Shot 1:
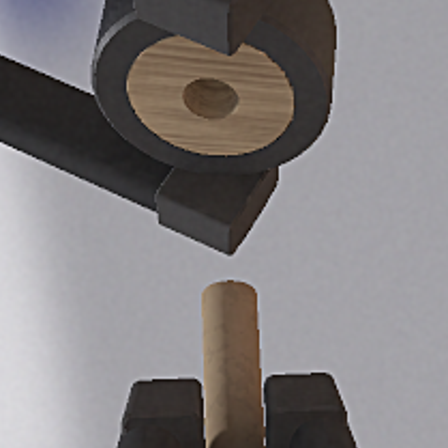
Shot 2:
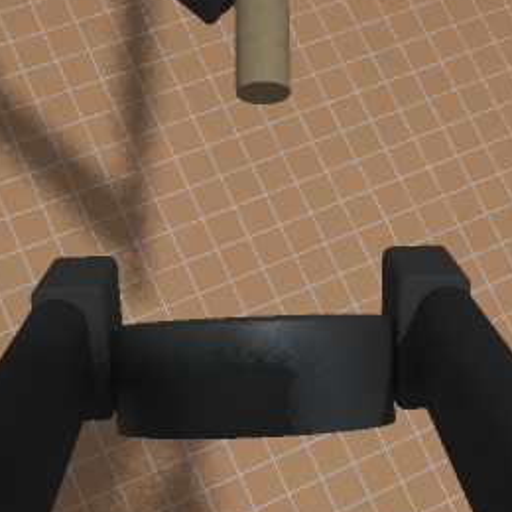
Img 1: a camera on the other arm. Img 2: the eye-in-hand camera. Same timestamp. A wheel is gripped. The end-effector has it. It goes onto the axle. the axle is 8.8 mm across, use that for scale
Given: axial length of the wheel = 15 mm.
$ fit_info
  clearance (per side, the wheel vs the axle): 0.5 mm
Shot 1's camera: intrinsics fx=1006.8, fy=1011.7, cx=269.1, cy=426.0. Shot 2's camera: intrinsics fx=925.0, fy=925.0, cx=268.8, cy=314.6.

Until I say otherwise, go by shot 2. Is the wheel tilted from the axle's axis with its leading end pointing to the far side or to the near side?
near side
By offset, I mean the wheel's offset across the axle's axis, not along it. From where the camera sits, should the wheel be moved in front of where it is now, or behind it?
behind
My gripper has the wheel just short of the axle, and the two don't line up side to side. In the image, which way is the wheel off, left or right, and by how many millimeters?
Left, 2 mm
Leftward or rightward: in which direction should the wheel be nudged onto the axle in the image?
Rightward
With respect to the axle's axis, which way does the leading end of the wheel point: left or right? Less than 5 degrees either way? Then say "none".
none
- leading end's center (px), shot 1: (210, 99)
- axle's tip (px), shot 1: (229, 295)
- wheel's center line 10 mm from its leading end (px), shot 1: (217, 55)
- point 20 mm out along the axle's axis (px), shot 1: (224, 190)
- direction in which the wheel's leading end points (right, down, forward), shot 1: [-0.09, 0.90, -0.42]
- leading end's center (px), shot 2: (252, 321)
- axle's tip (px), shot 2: (263, 93)
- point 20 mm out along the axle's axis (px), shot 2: (265, 214)
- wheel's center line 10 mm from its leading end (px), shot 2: (255, 388)
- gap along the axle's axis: 37 mm
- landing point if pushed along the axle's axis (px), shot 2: (248, 88)
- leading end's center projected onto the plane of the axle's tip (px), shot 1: (218, 287)
